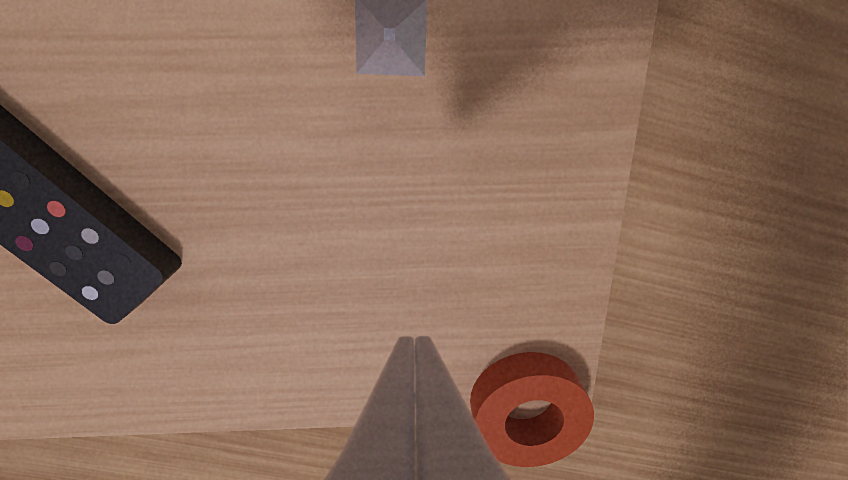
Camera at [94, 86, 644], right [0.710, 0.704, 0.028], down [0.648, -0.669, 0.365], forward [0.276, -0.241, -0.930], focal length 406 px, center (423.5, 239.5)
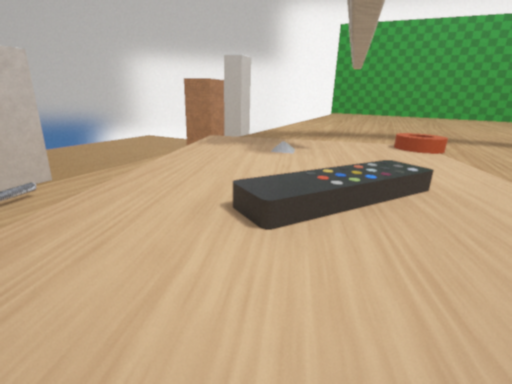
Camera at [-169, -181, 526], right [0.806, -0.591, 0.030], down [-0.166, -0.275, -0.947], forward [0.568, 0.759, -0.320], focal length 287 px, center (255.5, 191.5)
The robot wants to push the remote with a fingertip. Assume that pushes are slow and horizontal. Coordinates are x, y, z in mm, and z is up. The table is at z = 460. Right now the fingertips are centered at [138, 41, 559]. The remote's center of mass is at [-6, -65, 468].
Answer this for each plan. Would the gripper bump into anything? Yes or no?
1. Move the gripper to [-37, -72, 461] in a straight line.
Yes
